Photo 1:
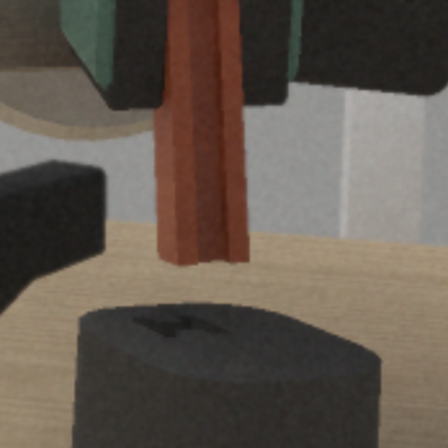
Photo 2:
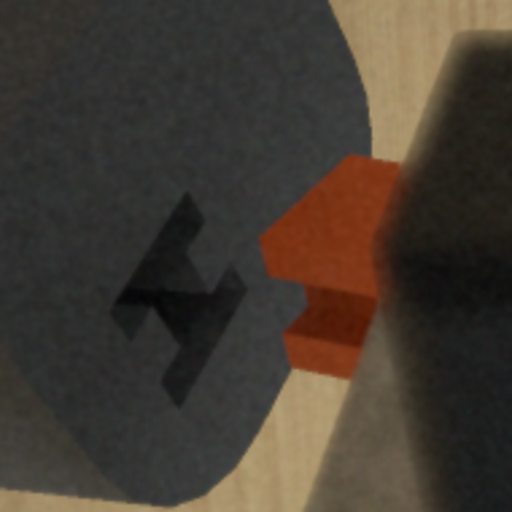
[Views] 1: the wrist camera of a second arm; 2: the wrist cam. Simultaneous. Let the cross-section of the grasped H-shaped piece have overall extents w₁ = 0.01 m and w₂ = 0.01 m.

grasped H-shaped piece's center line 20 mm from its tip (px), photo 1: (197, 111)
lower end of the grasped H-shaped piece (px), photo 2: (321, 259)
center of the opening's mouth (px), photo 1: (179, 325)
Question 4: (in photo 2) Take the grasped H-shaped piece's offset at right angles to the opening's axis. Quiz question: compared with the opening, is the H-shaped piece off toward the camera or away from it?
Away from it
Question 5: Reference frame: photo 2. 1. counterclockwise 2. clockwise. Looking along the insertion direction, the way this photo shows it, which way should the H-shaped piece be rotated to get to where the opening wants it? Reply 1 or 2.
1
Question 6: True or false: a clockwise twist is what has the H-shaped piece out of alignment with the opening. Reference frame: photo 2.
True
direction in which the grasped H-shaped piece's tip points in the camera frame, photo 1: [0.03, 0.99, -0.15]
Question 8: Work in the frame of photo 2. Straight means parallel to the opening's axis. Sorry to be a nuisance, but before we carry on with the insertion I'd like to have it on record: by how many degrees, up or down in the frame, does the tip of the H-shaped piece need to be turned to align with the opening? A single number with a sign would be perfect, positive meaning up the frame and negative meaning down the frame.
-6°
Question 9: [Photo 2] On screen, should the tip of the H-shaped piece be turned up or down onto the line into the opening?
down
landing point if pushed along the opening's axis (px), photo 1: (199, 330)
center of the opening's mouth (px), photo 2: (183, 300)
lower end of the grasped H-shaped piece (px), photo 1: (203, 260)
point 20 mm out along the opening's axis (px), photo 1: (187, 178)
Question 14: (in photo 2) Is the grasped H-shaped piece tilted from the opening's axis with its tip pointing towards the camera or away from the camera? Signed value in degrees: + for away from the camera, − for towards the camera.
+2
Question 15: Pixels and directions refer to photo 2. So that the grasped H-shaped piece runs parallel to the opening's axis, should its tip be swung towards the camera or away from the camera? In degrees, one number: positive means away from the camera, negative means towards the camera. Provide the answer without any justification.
-2
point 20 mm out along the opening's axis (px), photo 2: (462, 320)
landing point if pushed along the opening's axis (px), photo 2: (195, 251)
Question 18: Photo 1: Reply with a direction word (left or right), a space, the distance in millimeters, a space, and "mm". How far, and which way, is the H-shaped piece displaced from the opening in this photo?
right 2.8 mm
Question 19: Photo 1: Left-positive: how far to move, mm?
2.8 mm
